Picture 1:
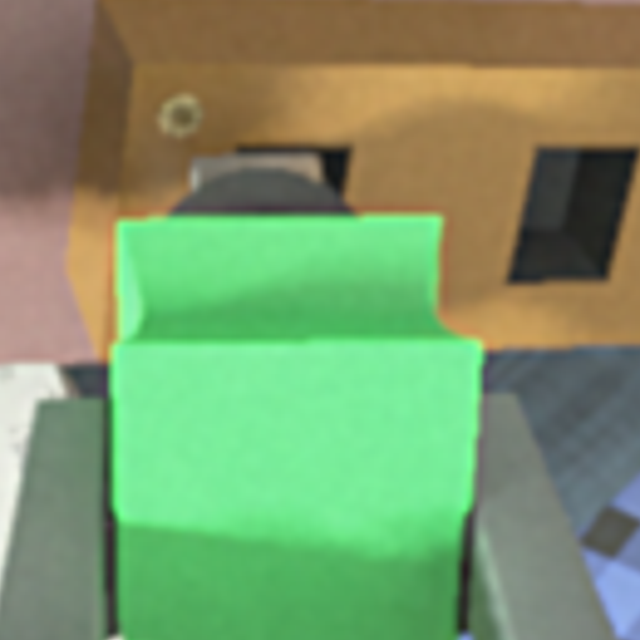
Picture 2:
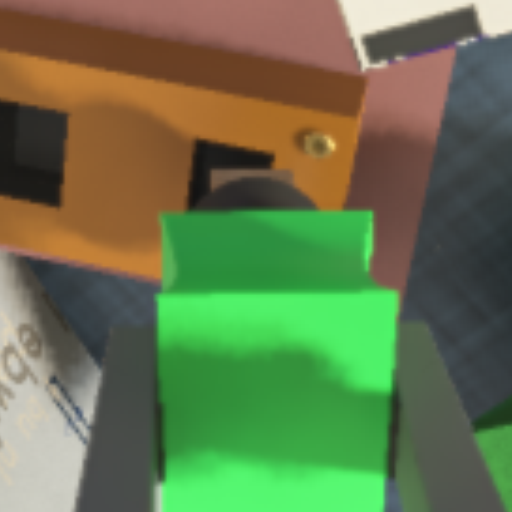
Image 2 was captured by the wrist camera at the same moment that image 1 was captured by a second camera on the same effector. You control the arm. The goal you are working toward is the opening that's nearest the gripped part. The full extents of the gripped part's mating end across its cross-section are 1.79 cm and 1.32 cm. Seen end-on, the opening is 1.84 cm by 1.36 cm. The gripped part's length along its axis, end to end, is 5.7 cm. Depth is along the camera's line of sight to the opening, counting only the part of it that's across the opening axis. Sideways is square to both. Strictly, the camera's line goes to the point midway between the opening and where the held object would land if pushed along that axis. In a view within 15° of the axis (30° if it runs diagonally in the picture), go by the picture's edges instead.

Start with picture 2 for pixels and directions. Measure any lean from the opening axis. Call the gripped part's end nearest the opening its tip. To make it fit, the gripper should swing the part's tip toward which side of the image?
Right
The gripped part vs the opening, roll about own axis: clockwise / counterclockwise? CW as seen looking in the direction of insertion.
counterclockwise
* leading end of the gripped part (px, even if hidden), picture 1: x=253, y=226
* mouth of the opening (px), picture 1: x=283, y=219
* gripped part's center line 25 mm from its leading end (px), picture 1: x=267, y=350
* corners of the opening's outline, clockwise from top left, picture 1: x=235, y=145, x=354, y=145, x=328, y=289, x=214, y=292
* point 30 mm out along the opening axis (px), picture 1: x=373, y=371
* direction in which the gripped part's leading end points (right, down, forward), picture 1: [-0.02, -0.39, 0.92]
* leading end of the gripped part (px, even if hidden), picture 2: x=250, y=215
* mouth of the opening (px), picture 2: x=227, y=194
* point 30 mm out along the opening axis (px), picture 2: x=187, y=281
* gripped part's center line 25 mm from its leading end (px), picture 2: x=259, y=297
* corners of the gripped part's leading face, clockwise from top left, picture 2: x=212, y=169, x=289, y=168, x=287, y=259, x=212, y=260
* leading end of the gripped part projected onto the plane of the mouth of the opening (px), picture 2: x=254, y=206
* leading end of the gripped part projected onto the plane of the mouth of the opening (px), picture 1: x=244, y=211
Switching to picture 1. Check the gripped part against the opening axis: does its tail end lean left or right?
left
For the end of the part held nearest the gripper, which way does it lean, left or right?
left
